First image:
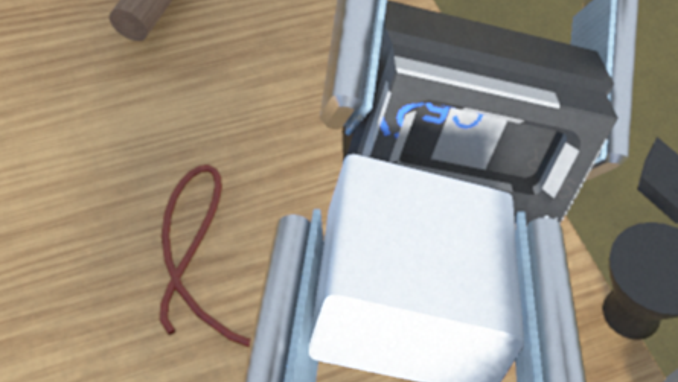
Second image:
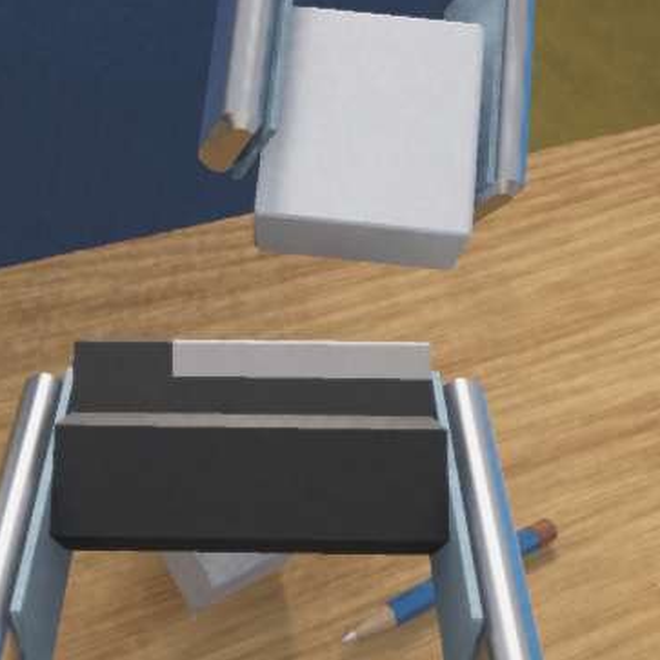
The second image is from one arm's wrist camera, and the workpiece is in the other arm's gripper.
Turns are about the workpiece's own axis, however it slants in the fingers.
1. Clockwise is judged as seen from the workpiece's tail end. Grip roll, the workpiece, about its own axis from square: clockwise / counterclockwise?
clockwise
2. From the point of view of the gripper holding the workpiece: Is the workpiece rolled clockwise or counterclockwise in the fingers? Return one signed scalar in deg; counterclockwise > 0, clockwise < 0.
-17
